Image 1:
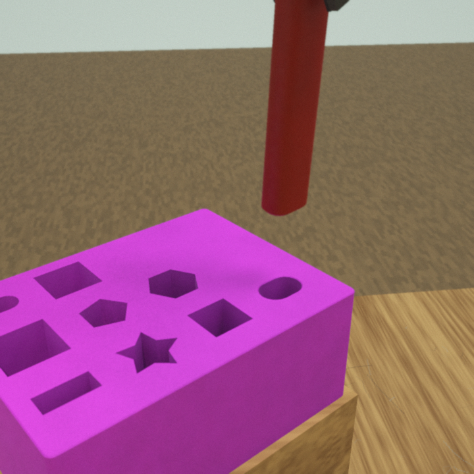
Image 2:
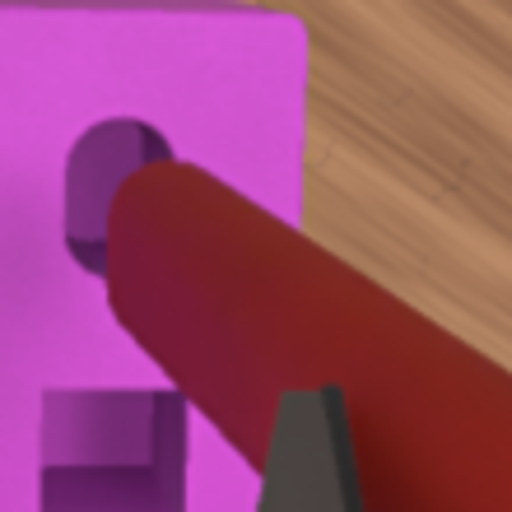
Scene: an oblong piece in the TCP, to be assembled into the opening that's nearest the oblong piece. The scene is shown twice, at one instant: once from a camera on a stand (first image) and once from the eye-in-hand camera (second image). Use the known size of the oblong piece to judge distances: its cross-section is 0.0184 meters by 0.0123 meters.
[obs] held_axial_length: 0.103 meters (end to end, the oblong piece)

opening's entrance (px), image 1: [280, 287]
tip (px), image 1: [283, 205]
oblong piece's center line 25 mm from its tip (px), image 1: [289, 144]
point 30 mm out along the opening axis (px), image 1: [283, 219]
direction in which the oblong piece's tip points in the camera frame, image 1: [-0.03, 0.82, 0.57]
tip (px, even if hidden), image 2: [165, 250]
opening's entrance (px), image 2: [120, 200]
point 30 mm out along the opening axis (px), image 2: [156, 241]
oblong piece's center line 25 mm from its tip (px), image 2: [235, 310]
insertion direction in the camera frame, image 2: [-0.09, -0.19, 0.98]
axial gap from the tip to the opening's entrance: 35.6 mm
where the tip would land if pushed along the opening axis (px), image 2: [121, 200]
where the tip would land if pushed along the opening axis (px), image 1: [280, 287]
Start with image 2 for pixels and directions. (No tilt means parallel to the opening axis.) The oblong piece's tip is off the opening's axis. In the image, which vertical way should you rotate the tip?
Down
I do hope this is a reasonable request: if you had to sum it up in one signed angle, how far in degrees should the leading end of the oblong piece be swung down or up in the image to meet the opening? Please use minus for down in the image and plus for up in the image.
-3°
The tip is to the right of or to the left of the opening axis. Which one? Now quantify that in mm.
0.1 mm right
